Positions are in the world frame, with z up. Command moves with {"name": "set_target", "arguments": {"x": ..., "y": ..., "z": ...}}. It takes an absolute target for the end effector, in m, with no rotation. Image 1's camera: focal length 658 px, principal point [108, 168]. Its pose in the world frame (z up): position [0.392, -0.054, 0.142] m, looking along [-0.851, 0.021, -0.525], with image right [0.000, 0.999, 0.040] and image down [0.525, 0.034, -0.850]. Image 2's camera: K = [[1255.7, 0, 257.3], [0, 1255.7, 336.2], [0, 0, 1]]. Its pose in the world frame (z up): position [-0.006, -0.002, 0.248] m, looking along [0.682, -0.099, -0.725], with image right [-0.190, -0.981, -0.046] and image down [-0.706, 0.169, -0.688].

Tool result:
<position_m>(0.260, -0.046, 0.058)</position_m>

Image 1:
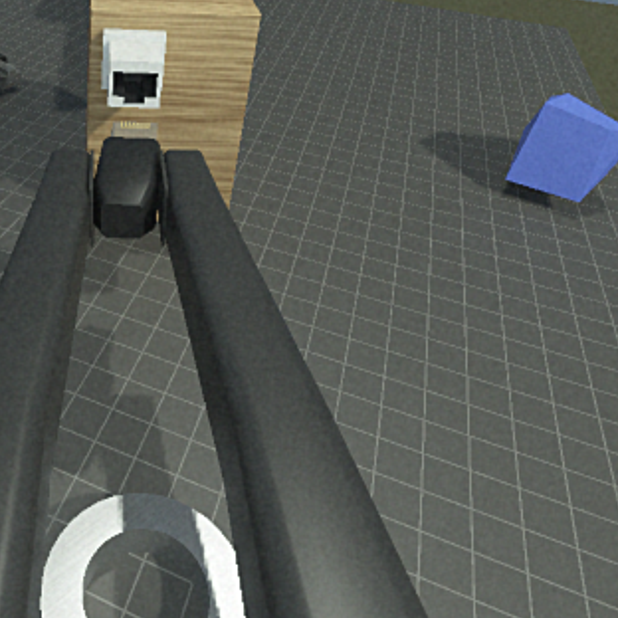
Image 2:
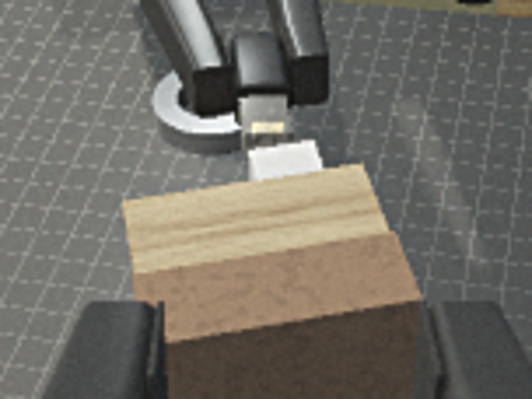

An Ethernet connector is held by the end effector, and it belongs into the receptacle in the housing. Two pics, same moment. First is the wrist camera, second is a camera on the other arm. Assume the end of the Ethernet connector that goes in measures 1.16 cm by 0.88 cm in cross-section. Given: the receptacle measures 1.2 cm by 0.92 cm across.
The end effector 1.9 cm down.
{"name": "set_target", "arguments": {"x": 0.260, "y": -0.046, "z": 0.039}}
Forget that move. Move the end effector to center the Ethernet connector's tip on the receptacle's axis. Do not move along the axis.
{"name": "set_target", "arguments": {"x": 0.260, "y": -0.046, "z": 0.064}}
